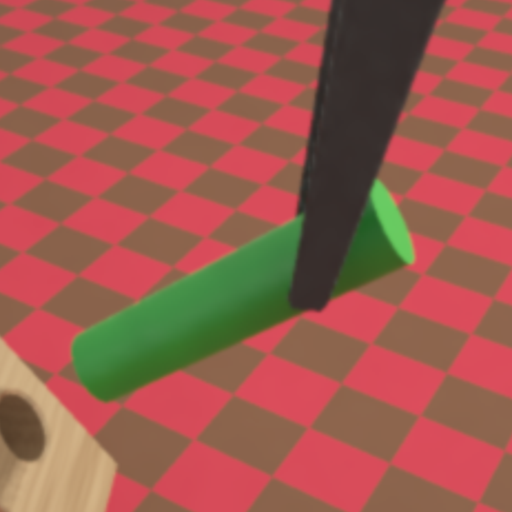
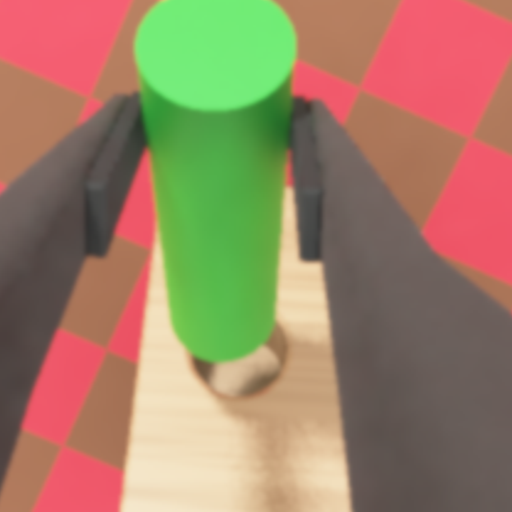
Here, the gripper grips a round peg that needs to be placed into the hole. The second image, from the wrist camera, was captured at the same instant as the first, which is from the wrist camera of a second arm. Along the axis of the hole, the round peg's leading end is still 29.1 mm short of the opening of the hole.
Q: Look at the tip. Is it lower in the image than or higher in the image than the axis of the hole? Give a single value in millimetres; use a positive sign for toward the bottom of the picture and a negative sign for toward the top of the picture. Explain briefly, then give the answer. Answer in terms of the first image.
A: Tip at (95, 367), hole at (24, 426)
Gap along the axis ≈ 29.1 mm
Pushed straight in, it lands at (14, 407)
Its miss has a component of 20.6 px toward the top of the picture
Scale that way ≈ 3.59 px/mm
Offset = 20.6 / 3.59 = 5.7 mm
Answer: -5.7

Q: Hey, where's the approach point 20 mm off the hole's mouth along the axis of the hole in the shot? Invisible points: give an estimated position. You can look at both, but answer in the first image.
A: (78, 400)

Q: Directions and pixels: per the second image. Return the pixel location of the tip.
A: (222, 309)

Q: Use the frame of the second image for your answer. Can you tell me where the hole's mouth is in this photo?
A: (238, 345)

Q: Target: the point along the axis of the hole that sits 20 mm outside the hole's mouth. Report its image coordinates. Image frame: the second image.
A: (238, 304)

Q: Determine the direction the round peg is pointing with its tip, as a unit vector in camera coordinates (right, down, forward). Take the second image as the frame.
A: [-0.01, 0.63, 0.78]

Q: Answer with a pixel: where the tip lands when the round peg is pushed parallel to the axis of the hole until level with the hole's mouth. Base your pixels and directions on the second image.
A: (224, 368)
